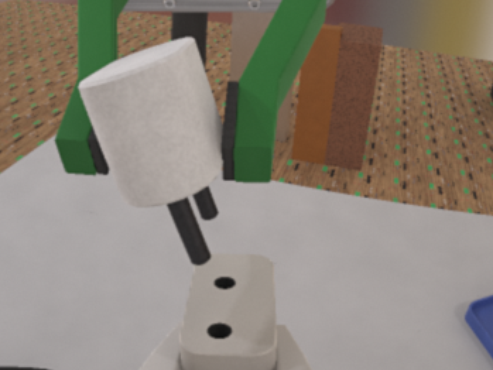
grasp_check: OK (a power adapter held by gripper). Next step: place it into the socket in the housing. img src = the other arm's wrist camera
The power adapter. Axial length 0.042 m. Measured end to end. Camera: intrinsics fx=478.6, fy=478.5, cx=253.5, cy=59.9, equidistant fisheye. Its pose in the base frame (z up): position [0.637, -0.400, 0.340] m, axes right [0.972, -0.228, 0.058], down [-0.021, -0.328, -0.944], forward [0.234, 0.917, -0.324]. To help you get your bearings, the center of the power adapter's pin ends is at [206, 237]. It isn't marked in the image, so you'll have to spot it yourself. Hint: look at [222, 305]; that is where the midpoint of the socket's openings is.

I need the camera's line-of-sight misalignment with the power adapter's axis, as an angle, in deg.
62

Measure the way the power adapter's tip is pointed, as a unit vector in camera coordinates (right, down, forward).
[0.29, 0.94, 0.16]

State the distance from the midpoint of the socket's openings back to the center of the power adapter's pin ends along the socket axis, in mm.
21

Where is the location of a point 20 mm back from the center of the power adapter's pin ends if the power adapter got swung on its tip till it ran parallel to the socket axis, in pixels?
[204, 154]

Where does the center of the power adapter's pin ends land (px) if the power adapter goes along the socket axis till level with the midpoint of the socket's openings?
[209, 307]

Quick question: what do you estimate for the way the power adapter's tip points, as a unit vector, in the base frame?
[0.30, -0.23, -0.93]

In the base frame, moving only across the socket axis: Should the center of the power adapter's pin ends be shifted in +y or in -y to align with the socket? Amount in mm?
0 mm

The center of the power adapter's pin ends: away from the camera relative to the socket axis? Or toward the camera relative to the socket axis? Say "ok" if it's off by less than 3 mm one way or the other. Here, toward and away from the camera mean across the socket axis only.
ok

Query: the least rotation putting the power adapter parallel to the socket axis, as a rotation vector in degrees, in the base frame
[5, 17, -3]

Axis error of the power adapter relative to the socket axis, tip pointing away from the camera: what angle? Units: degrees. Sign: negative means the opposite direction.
-2

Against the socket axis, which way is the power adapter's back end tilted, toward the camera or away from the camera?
away

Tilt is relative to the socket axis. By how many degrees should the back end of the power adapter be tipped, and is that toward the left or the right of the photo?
18°, toward the right.

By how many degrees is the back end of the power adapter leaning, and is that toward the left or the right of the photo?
18°, toward the left.

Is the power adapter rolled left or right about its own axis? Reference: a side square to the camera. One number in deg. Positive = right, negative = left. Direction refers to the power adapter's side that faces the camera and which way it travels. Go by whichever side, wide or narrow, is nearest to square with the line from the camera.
-17

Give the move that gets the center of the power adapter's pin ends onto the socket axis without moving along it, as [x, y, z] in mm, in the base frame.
[3.3, 0.3, 0.0]
